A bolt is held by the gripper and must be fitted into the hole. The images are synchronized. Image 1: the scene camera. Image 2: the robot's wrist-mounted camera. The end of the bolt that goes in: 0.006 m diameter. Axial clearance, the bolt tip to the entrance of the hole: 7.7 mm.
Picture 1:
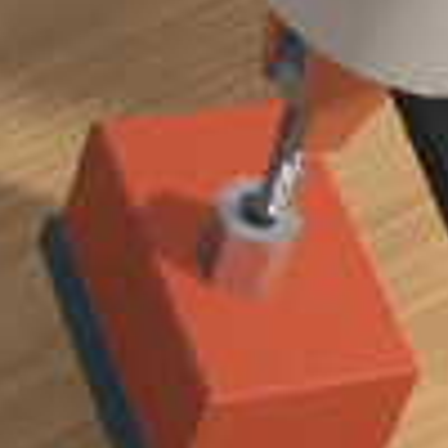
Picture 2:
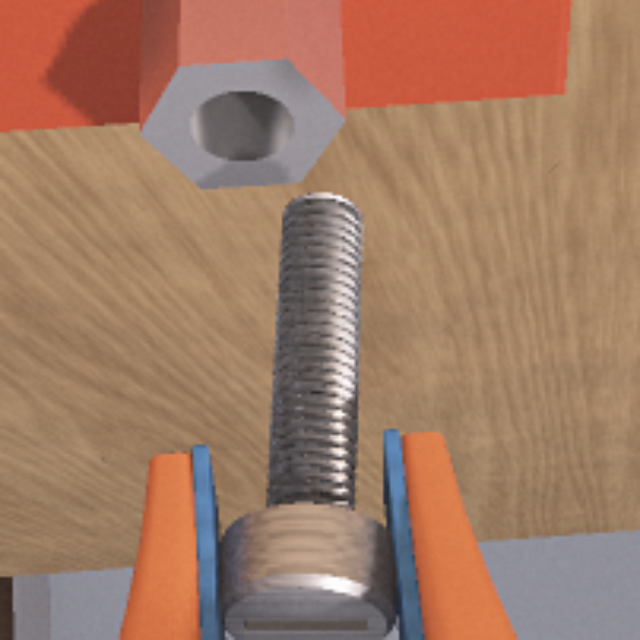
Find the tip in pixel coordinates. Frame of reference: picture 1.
(272, 206)
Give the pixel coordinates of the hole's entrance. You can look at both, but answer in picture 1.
(257, 209)
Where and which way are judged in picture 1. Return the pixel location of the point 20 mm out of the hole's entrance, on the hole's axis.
(288, 130)
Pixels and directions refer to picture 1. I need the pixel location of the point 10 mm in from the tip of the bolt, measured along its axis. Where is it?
(285, 163)
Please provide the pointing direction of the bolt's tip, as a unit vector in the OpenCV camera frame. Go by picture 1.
[-0.24, 0.78, 0.58]
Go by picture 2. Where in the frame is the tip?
(322, 216)
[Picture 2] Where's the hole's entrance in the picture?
(242, 126)
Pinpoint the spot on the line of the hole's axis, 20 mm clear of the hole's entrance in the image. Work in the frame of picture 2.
(245, 344)
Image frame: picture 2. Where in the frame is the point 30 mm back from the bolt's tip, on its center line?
(307, 581)
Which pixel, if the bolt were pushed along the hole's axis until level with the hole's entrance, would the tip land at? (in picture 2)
(319, 136)
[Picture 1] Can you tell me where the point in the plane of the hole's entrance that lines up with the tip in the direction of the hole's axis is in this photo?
(260, 237)
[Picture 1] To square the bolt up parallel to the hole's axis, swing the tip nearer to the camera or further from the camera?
Further
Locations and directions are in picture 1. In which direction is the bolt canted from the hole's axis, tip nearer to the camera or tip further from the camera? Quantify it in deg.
Nearer, 3°
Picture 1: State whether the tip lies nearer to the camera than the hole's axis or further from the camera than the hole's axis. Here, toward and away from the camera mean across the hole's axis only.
Nearer
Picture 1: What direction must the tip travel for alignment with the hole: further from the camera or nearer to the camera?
Further
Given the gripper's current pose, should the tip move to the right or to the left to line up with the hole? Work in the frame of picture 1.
Left
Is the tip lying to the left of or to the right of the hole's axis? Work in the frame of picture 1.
Right
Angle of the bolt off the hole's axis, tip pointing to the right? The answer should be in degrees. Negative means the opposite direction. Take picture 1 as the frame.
+3
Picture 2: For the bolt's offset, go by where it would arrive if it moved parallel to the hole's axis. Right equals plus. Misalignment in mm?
5.7 mm
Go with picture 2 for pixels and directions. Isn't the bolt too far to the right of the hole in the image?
Yes
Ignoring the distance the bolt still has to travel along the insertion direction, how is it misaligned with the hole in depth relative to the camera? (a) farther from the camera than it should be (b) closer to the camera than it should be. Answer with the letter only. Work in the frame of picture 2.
a
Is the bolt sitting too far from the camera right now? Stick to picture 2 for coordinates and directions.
Yes
